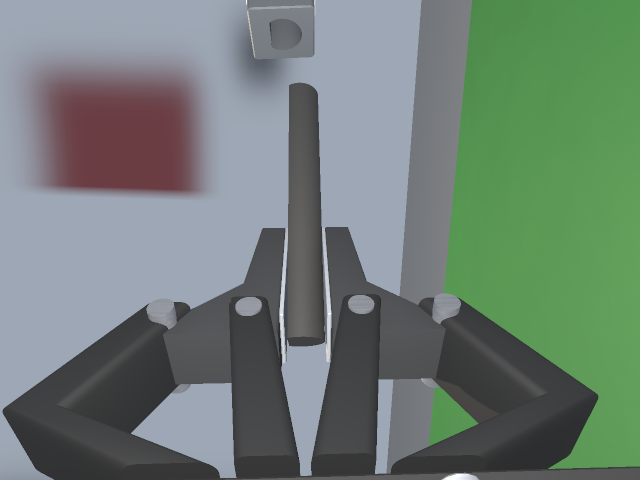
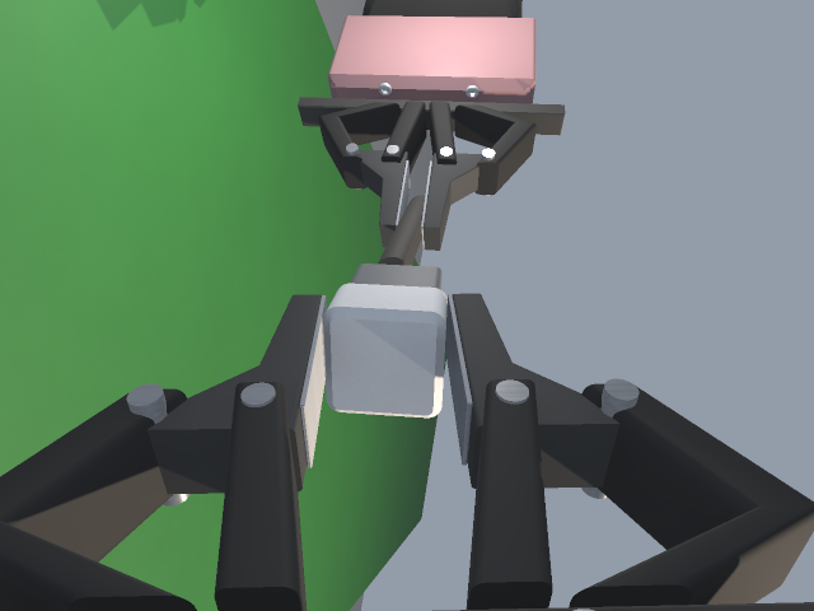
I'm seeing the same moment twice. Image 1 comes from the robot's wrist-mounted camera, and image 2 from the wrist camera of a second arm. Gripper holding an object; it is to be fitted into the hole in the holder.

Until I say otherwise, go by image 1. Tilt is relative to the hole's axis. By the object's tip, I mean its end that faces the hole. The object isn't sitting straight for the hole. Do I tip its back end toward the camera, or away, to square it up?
Away
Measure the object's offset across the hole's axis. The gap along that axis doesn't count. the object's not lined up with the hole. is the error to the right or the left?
to the right
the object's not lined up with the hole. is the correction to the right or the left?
to the left
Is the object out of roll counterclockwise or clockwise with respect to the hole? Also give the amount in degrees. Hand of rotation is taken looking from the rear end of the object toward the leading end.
0°
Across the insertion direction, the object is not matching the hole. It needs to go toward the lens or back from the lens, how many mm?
Toward the lens, 0.9 mm.
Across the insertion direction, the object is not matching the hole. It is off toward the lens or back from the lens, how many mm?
Back from the lens, 0.9 mm.
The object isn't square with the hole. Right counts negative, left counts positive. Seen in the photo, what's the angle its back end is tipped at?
3°
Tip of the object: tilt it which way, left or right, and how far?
3° to the left
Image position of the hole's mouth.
[282, 35]
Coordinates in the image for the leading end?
[300, 95]
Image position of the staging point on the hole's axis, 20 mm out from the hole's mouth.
[285, 88]
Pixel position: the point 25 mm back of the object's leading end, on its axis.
[300, 171]
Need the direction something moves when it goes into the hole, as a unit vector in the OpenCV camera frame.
[-0.07, -0.92, 0.38]
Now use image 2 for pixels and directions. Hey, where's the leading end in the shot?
[393, 274]
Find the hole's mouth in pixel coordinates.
[399, 303]
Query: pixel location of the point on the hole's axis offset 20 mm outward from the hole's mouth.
[406, 274]
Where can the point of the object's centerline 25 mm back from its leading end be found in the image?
[405, 244]
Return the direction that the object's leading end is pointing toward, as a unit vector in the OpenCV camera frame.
[-0.13, 0.41, -0.90]
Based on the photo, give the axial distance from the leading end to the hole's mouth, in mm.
22.1
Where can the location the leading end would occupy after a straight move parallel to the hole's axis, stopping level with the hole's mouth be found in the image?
[382, 306]
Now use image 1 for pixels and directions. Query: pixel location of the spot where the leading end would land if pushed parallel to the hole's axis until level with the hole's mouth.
[295, 36]
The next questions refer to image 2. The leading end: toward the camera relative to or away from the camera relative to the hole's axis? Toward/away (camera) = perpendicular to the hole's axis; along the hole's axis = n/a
Away
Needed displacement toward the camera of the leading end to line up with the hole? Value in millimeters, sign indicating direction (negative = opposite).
+1.8
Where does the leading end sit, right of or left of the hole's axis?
Left
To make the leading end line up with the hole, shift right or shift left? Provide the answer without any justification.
Right
